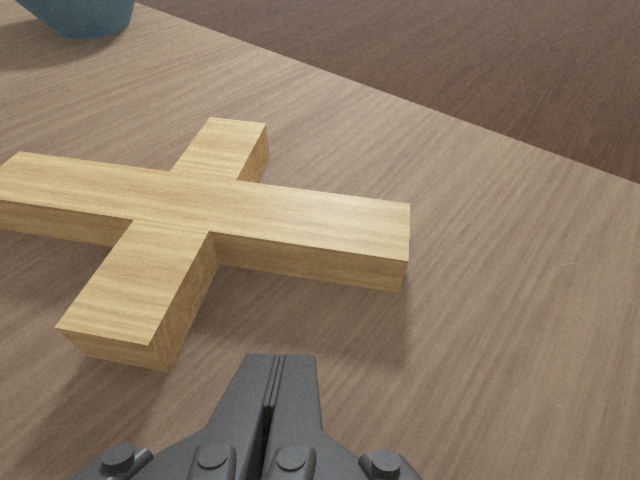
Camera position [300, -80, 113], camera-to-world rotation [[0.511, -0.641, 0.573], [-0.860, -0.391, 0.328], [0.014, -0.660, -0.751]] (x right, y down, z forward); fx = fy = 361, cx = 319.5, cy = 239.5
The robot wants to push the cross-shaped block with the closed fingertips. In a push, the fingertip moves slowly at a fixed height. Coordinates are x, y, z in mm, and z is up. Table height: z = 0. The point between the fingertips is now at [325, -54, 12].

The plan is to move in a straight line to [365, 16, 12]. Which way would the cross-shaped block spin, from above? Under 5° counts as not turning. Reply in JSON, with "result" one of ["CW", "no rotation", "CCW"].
{"result": "no rotation"}

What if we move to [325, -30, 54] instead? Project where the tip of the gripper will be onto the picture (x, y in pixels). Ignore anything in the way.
[173, 257]
